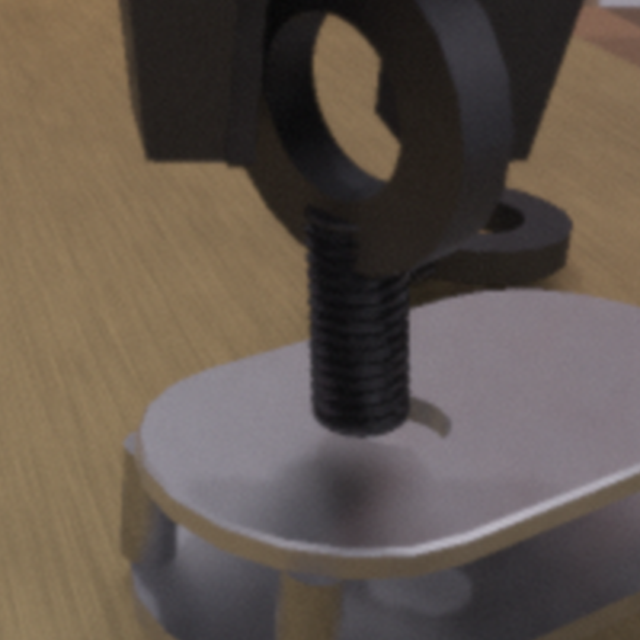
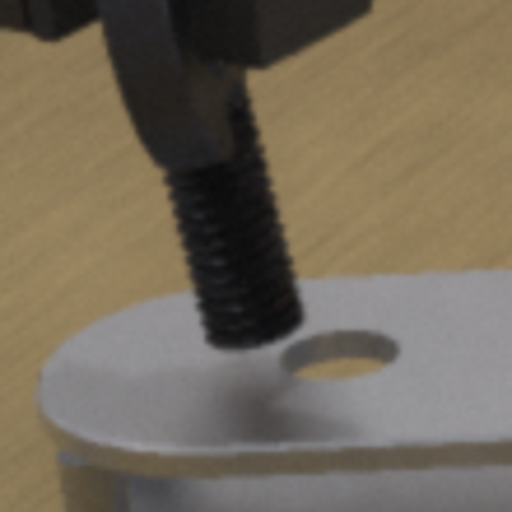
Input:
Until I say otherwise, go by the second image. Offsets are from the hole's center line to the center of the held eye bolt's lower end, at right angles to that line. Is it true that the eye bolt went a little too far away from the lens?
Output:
No
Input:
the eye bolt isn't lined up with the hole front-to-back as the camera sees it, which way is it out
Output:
forward, toward the camera
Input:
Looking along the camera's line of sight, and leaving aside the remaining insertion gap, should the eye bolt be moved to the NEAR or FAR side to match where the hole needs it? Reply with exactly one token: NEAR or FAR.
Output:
FAR
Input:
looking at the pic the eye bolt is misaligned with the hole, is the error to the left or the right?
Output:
to the left
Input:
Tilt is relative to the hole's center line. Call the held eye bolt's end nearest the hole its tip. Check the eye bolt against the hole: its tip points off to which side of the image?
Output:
Right
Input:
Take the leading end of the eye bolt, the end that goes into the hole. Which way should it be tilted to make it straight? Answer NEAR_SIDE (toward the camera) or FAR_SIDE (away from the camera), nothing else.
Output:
FAR_SIDE
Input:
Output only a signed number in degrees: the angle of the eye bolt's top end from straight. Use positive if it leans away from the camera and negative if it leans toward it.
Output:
2
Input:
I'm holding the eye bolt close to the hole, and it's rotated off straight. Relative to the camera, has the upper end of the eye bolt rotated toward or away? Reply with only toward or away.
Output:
away
